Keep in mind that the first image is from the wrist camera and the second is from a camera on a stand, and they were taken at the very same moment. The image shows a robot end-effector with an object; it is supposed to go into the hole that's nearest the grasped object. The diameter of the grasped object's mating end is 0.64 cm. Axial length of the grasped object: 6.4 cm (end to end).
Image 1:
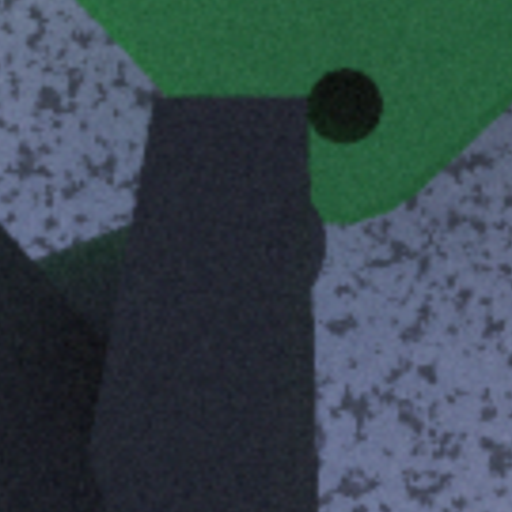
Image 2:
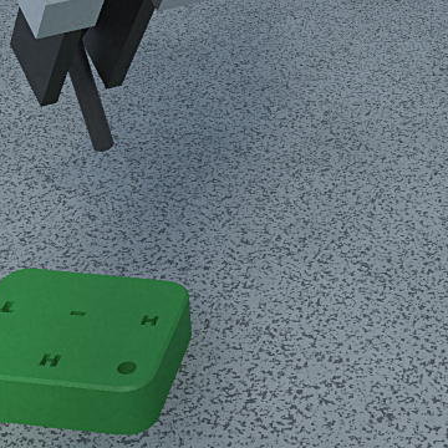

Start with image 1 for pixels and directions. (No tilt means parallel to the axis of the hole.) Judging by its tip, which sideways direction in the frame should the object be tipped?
Left
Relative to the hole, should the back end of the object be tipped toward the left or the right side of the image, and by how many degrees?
Toward the right side, 11 degrees
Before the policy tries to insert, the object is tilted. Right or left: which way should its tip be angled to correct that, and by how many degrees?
Left, 11 degrees
